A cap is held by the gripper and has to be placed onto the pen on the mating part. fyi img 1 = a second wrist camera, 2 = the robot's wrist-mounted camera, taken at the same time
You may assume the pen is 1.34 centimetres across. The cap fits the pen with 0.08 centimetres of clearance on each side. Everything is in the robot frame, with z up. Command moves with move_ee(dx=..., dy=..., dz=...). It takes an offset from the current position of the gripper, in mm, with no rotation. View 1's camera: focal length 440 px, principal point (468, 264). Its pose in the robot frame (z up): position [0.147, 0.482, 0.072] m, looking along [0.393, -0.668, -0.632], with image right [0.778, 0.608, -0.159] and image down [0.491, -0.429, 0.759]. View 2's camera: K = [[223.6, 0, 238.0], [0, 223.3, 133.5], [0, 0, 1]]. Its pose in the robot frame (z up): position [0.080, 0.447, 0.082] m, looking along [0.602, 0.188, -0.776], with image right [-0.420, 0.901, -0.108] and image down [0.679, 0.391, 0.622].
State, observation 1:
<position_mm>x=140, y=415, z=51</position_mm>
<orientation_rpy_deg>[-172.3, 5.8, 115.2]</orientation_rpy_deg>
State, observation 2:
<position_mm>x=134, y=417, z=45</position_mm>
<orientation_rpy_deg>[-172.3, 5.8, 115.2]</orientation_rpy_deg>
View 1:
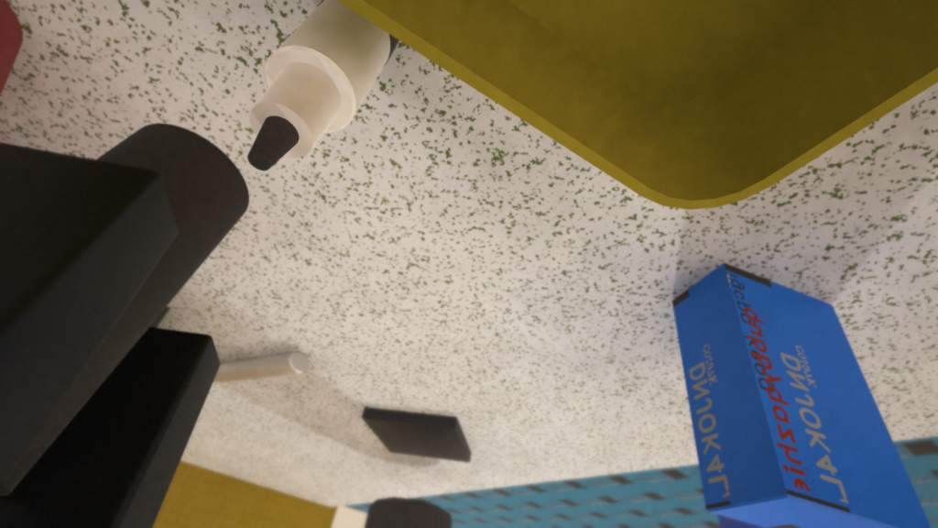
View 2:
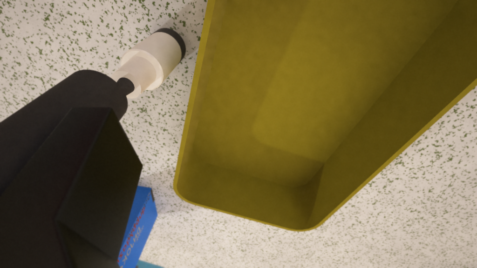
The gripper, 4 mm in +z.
move_ee(dx=0, dy=0, dz=4)
